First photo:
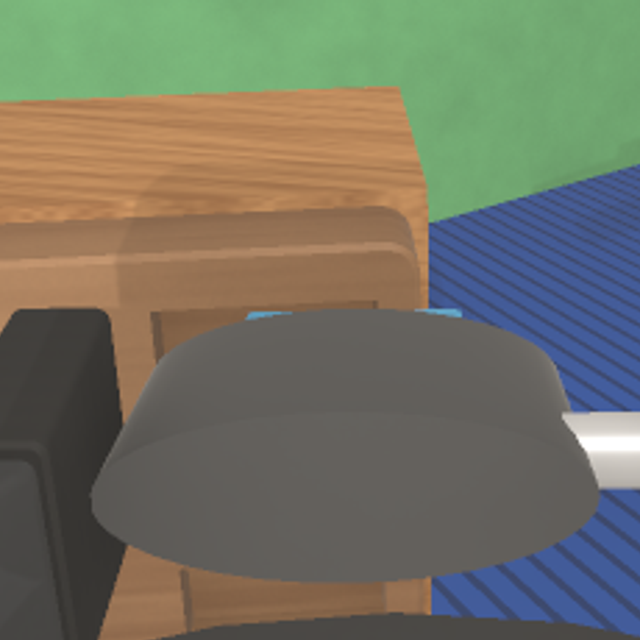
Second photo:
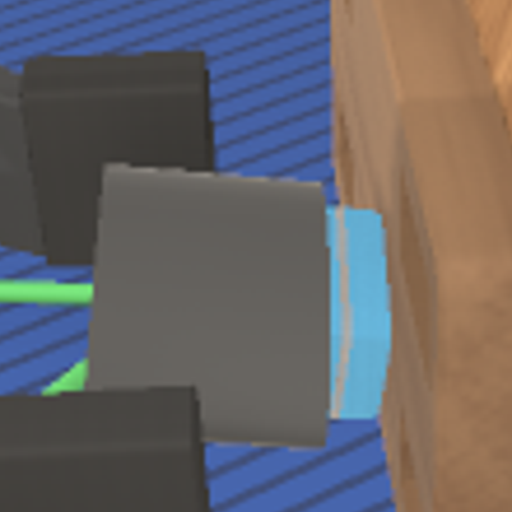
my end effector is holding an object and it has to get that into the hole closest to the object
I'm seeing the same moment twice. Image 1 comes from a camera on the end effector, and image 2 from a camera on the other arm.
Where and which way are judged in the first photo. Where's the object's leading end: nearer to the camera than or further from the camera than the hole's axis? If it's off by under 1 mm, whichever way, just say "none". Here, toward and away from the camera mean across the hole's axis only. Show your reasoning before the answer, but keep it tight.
The first photo: leading end at (356, 355), hole at (267, 358)
The second photo: leading end at (380, 313), hole at (415, 275)
Let g be the gap along the axis, d the offset away from the first photo's camera, and s the offset to the right in the first photo
s ≈ 10.7 mm
In the first photo it looks -0.8 mm out along the axis: 0.5 g + 0.86 d - 0.07 s = -0.8
In the second photo it looks 4.4 mm out along the axis: 0.99 g + 0.07 d - 0.09 s = 4.4
Solving: g = 5.7 mm, d = -3.3 mm
=> Nearer
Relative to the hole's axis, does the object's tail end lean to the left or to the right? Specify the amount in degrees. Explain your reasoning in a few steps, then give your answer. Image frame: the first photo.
Leading end at (356, 355)
30 mm back along its center line: (346, 480)
If it were straight, that would be at (370, 516)
The difference has a component of 23.9 px to the left
At about 10.67 px/mm, that's 23.9 / 10.67 = 2.2 mm
Its tail end leans asin(2.2 / 30) = 4° that way, so its leading end points to the right
=> 4° left
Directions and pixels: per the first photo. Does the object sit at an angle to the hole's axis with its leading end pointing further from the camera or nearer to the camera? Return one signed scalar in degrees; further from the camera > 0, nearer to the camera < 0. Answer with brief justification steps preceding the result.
If it were straight, the object would be seen about 30° from end-on
It's seen about 23° from end-on
Its tail end leans 30 - 23 = 7° nearer to the camera, so its leading end points further from the camera
=> 7
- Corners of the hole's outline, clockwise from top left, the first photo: (149, 311), (377, 299), (380, 403), (161, 416)
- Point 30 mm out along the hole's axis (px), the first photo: (258, 512)
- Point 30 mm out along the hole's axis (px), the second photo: (170, 293)
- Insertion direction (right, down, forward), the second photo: [0.99, -0.08, 0.12]
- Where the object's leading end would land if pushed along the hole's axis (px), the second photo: (427, 309)
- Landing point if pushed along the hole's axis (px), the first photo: (354, 332)
